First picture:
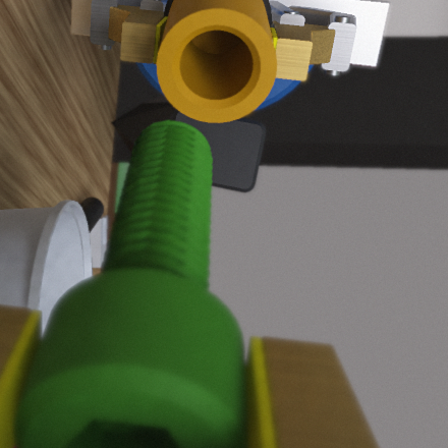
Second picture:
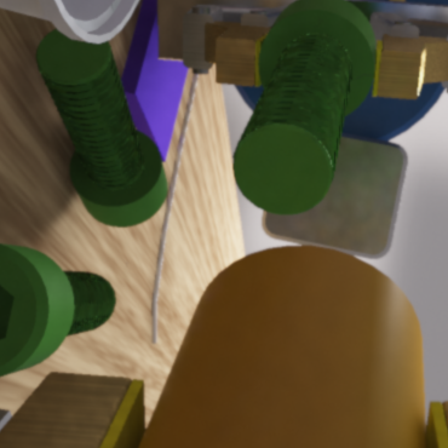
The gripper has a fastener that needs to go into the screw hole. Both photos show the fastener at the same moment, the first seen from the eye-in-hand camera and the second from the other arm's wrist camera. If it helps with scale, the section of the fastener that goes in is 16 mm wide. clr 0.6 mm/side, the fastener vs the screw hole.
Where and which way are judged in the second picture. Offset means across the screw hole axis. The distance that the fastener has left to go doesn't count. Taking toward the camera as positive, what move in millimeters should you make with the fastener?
-6.4 mm

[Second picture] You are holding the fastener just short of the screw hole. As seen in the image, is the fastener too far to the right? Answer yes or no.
No

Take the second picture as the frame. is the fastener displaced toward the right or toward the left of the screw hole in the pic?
toward the left
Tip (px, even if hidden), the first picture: (172, 155)
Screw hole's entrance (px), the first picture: (216, 68)
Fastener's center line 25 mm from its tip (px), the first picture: (161, 229)
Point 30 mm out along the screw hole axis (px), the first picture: (215, 124)
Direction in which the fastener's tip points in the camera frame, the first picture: [0.09, -0.50, 0.86]
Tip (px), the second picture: (281, 172)
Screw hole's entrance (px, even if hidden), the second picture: (306, 342)
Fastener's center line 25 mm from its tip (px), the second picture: (301, 112)
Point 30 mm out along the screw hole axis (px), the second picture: (328, 219)
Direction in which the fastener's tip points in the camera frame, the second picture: [-0.10, 0.49, -0.87]
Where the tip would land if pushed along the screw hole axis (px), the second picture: (245, 283)
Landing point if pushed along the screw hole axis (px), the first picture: (180, 96)
